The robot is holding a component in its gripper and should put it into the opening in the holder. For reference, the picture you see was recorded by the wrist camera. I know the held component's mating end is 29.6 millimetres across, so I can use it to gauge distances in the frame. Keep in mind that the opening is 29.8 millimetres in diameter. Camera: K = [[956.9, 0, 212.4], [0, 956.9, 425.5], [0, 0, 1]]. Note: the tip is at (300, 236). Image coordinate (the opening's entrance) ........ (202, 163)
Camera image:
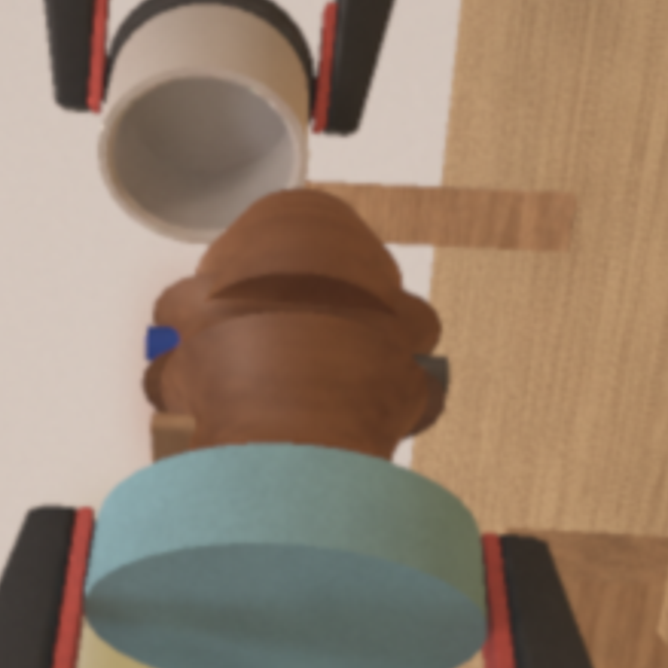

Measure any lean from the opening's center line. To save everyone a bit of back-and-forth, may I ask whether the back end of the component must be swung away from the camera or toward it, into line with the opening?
Toward
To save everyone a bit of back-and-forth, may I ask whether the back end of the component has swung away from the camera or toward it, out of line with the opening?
Away
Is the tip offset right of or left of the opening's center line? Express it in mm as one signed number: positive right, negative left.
15.5
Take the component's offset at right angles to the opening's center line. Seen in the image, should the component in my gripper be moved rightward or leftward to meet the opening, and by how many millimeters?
Leftward, 15.5 mm
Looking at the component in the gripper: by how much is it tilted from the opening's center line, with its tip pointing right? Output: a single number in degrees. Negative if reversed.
2
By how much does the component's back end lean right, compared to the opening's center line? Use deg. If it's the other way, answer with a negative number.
-2
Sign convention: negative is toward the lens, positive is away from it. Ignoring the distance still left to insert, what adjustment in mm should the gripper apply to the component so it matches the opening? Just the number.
2.4
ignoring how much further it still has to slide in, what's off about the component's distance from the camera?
it's too close
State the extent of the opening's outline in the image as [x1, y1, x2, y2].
[112, 81, 294, 234]
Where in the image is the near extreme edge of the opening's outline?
(202, 81)
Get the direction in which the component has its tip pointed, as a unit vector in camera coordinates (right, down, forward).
[0.08, -0.84, 0.54]
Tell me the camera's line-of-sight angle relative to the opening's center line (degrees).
36 degrees
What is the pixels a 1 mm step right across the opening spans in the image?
6.1
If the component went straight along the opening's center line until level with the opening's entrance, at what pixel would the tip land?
(299, 154)
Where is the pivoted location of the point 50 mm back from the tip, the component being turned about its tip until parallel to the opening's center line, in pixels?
(302, 520)
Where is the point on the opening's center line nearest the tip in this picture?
(195, 245)
